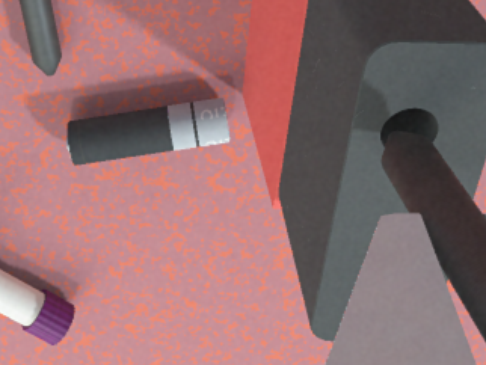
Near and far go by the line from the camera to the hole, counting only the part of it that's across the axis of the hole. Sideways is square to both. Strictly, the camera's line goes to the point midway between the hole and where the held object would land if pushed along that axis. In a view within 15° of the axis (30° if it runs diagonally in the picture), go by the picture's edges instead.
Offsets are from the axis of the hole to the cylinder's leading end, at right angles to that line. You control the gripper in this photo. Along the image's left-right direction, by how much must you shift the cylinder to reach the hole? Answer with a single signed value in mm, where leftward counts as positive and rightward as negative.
-2.5 mm
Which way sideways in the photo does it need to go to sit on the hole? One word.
right
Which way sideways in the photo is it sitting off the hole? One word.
left
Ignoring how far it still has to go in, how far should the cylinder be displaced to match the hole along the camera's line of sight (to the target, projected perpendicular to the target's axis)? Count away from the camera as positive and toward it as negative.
+1.7 mm
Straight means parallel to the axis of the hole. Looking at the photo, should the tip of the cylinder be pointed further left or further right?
It should be pointed further right.
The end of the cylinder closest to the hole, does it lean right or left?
It leans left.
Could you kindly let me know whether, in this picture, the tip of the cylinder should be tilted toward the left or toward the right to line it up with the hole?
The tip should be tilted toward the right.
